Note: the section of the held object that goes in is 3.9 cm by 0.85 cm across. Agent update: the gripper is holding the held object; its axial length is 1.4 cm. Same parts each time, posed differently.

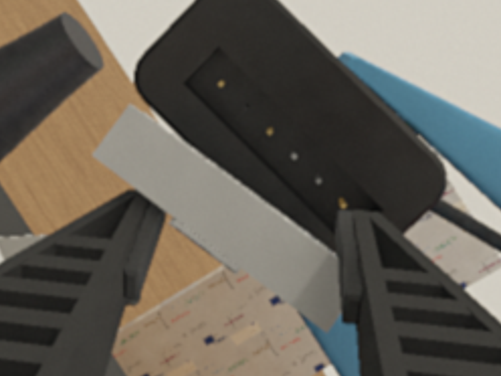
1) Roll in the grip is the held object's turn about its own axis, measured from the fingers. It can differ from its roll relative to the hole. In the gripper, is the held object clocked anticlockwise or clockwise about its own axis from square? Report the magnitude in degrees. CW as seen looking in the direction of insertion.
Clockwise, 31°

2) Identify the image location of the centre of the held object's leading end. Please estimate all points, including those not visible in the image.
(227, 206)

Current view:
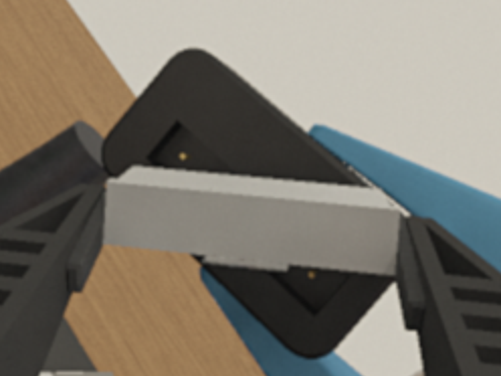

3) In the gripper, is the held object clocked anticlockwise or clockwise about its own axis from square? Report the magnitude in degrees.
0°

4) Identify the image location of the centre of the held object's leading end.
(252, 203)

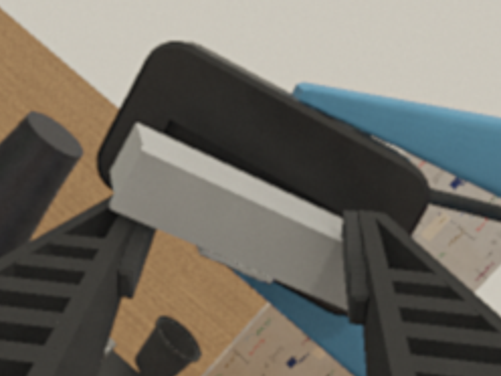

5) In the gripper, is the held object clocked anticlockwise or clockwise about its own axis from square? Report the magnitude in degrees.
Clockwise, 26°

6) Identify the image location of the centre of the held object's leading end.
(232, 196)

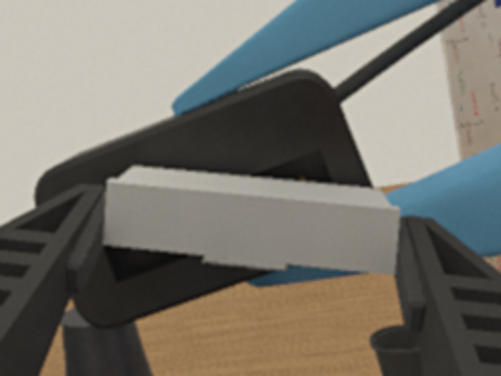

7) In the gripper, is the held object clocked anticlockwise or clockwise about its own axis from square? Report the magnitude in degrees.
0°

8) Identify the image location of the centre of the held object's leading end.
(252, 203)

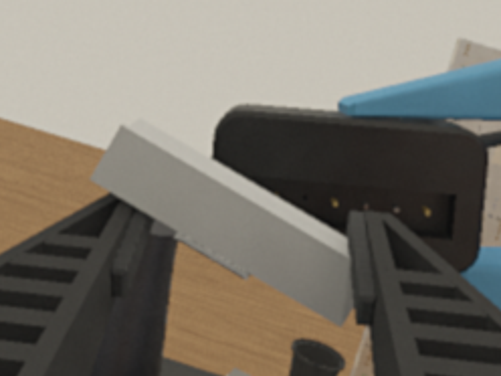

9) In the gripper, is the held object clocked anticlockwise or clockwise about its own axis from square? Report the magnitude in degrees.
Clockwise, 26°

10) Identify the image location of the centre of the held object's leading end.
(233, 201)

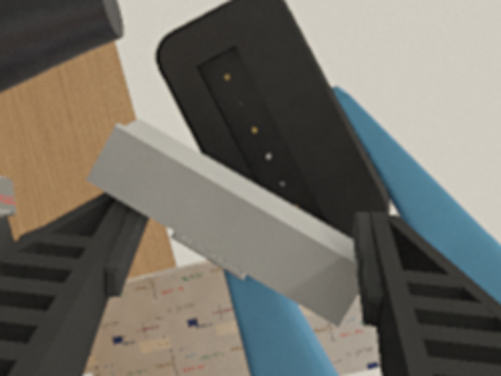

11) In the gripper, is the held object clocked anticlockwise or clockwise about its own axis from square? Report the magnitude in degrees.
Clockwise, 25°

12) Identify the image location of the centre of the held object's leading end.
(233, 201)
